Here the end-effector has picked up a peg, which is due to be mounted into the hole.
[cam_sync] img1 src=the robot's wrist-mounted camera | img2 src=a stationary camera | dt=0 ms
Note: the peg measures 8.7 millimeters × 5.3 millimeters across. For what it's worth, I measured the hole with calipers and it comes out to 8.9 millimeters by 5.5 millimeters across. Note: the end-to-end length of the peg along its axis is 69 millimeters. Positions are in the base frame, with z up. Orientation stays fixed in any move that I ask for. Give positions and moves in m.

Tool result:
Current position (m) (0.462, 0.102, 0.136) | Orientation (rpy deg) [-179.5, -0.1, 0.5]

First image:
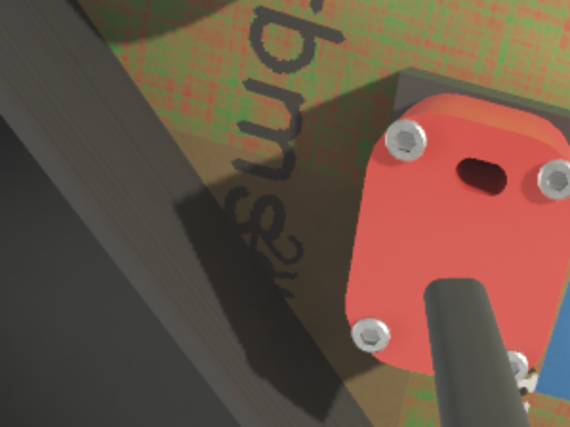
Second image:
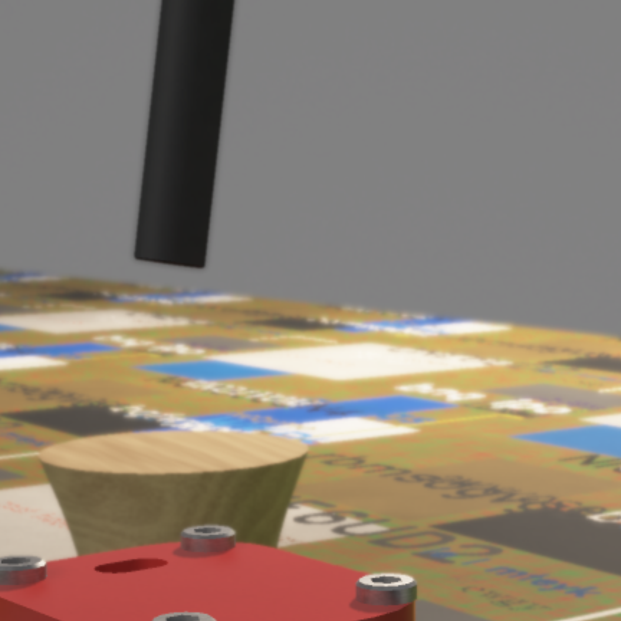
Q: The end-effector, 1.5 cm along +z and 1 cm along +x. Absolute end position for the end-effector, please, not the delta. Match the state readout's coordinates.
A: (0.472, 0.102, 0.151)
